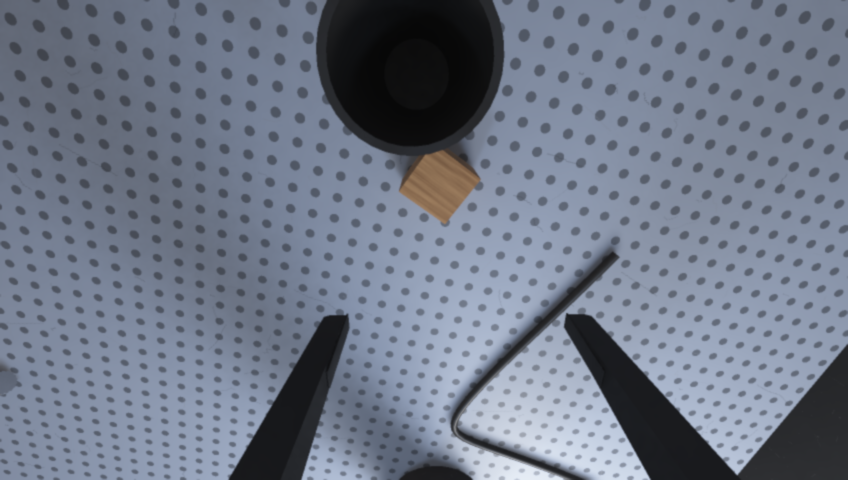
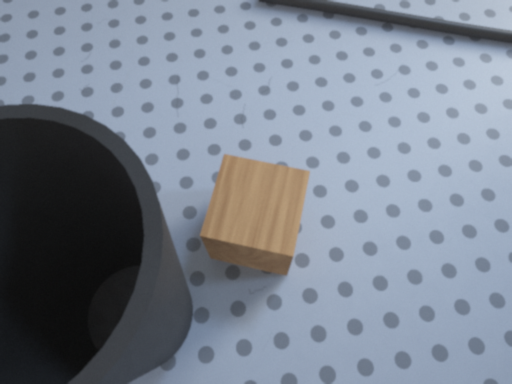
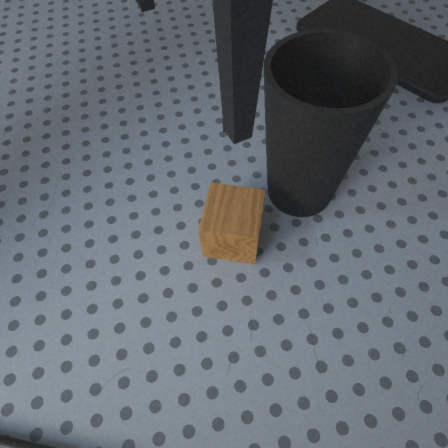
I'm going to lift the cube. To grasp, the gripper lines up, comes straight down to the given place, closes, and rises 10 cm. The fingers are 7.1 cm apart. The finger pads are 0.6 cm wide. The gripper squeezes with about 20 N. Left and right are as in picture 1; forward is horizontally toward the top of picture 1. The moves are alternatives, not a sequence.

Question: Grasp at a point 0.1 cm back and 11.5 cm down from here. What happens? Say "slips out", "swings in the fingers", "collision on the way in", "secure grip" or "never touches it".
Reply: slips out

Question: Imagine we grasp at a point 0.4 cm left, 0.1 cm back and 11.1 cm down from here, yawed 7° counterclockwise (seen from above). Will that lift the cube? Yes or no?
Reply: No

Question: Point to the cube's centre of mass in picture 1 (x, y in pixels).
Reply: [438, 179]

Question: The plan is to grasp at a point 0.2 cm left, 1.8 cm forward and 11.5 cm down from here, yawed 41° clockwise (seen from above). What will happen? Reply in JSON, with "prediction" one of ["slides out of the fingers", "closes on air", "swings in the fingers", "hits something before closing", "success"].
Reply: {"prediction": "hits something before closing"}

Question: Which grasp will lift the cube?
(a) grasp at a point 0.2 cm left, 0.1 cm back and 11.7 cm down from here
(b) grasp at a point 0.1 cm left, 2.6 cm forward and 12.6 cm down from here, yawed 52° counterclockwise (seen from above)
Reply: (b)

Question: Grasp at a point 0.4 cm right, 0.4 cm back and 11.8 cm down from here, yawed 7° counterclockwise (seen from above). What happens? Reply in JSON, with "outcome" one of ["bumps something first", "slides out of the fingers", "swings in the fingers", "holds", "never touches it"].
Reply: {"outcome": "slides out of the fingers"}

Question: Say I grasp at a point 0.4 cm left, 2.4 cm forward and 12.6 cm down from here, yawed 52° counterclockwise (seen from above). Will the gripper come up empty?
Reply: No

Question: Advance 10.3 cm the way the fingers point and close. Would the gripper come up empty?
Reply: Yes.

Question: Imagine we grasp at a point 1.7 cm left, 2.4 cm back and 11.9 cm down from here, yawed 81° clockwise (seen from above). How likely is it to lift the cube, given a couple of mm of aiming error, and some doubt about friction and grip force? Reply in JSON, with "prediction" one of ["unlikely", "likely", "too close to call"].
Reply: {"prediction": "unlikely"}
